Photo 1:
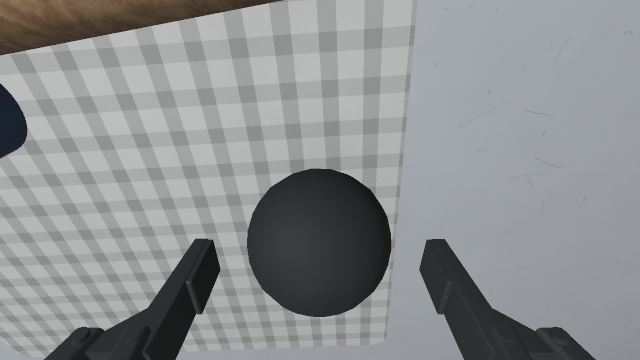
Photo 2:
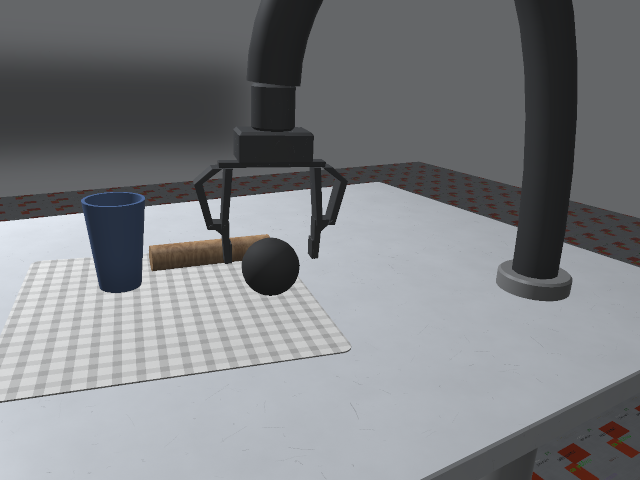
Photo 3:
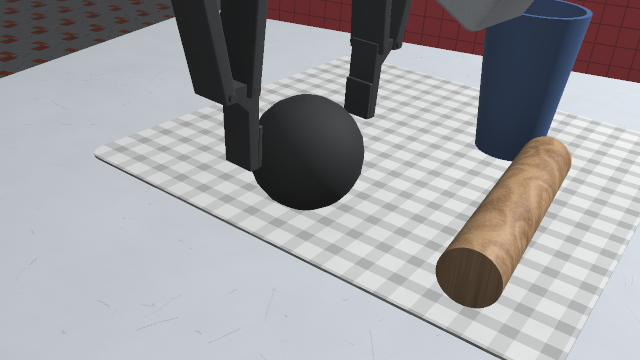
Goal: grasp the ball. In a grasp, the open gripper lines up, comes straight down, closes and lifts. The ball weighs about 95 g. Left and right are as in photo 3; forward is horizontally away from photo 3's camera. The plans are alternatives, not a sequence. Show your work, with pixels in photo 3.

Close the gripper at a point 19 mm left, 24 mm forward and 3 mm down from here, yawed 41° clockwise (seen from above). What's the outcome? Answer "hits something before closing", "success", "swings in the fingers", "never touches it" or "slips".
Open fingertips: (199, 123) and (349, 122)
Their height above the table: 41 mm
Way in: clear.
The fingers overlap it by 21 mm from their tips.
They meet a corner or a slope.
That's too steep for friction to hold.
Answer: slips

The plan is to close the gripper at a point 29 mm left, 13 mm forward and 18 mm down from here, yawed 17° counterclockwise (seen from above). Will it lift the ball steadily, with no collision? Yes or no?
Open fingertips: (219, 183) and (290, 124)
Their height above the table: 26 mm
Way in: clear.
The fingers overlap it by 31 mm from their tips.
They meet a corner or a slope.
That's too steep for friction to hold.
Answer: No

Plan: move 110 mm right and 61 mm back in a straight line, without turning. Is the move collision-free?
Path of the gripper's tip: (306, 136) to (526, 199)
Height above the table: 44 mm to 44 mm
Nothing is in the way.
Answer: Yes

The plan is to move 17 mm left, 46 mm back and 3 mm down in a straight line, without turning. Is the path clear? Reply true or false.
Path of the gripper's tip: (306, 136) to (271, 176)
Height above the table: 44 mm to 41 mm
After 15 mm, a finger hits the ball at (336, 120).
Answer: false
